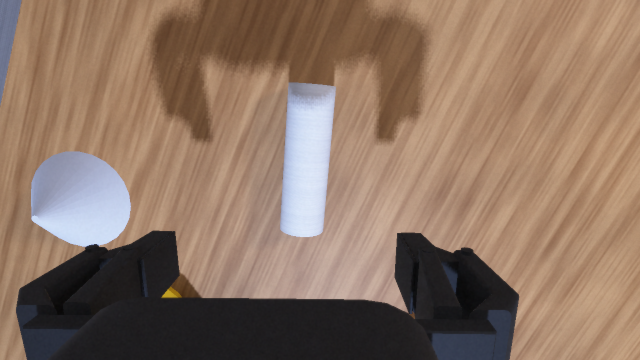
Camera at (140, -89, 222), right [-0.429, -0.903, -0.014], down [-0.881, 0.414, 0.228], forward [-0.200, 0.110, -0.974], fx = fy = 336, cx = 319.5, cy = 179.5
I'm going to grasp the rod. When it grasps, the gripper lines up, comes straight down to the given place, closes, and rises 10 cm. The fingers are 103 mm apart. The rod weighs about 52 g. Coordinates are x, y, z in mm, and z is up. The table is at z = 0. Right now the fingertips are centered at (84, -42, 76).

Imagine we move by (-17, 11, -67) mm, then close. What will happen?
A finger catches its edge, and pushes it aside.
